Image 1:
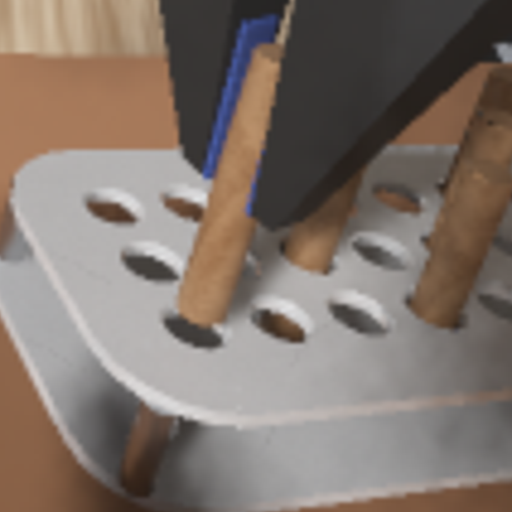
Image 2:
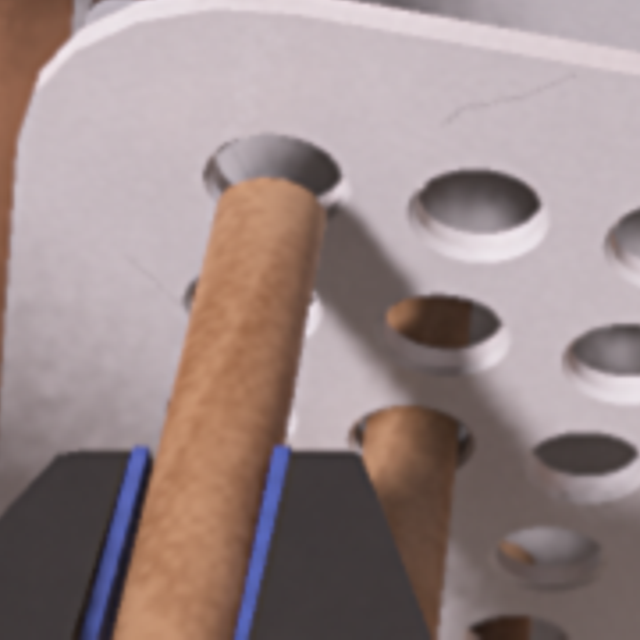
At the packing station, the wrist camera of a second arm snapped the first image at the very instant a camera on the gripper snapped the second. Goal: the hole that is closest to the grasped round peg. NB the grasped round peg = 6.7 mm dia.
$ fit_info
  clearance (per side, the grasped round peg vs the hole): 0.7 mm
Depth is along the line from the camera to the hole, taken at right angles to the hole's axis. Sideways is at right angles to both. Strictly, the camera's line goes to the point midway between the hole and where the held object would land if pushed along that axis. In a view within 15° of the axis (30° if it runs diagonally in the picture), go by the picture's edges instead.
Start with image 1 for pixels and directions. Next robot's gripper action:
It's lined up and straight, so push it straight in.
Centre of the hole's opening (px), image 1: [196, 324]
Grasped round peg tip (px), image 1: [200, 311]
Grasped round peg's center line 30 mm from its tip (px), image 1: [265, 109]
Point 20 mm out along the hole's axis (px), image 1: [239, 194]
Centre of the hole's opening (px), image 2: [276, 183]
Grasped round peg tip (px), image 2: [272, 209]
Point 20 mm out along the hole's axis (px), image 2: [216, 469]
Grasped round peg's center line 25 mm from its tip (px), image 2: [192, 591]
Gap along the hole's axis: 2.1 mm
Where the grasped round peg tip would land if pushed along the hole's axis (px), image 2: [277, 183]
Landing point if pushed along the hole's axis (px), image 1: [195, 324]
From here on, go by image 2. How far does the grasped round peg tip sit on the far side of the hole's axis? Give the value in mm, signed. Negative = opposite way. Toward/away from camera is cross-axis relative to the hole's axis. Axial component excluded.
0.0
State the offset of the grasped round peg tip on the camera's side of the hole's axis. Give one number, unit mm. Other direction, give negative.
0.0
